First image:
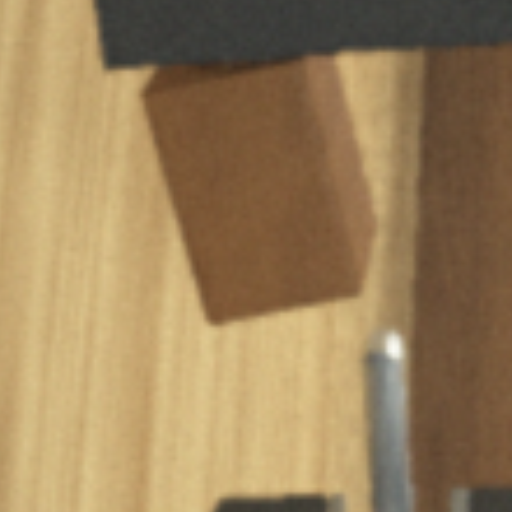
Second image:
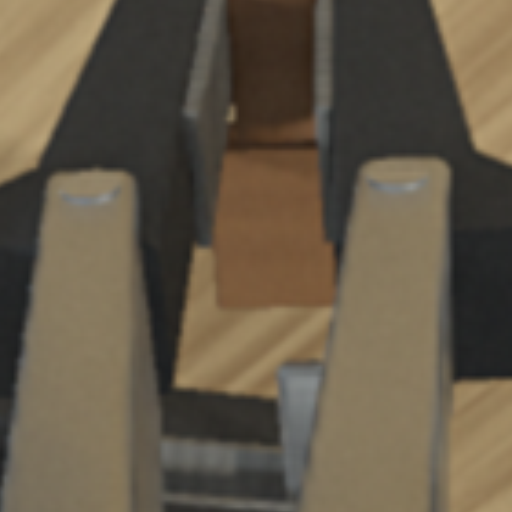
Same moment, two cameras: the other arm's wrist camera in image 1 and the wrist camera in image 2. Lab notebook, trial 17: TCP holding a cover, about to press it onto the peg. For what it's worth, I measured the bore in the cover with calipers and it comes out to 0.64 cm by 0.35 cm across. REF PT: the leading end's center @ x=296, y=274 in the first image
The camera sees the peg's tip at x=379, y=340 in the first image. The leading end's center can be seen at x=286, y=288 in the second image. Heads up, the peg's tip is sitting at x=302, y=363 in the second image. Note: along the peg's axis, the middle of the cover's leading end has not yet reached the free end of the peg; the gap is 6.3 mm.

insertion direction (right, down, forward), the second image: [0.03, 0.93, 0.36]
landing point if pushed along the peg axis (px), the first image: x=302, y=350

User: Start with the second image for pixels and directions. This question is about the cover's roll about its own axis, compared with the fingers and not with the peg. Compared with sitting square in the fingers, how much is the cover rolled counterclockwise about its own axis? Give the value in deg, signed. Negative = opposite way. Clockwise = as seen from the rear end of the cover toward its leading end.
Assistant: -1

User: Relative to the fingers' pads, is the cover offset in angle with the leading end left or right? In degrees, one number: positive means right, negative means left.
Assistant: -1
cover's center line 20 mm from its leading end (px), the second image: x=278, y=116
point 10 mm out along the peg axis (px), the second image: x=296, y=287

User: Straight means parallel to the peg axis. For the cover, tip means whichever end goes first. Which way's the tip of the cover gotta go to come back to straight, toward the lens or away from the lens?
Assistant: Away

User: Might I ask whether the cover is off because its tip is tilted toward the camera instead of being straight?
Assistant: Yes

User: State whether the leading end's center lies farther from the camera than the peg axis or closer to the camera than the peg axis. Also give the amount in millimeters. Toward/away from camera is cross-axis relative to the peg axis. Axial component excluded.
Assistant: 5.9 mm farther

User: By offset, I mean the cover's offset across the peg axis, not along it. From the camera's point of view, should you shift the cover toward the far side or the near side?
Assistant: The near side
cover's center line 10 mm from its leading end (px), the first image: x=262, y=151
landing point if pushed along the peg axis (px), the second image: x=290, y=334

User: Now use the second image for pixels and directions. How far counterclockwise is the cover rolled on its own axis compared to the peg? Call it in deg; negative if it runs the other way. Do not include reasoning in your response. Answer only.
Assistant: 0
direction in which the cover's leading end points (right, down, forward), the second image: [0.03, 0.98, 0.19]
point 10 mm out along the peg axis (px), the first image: x=371, y=218
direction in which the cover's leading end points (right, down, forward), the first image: [0.19, 0.87, 0.46]
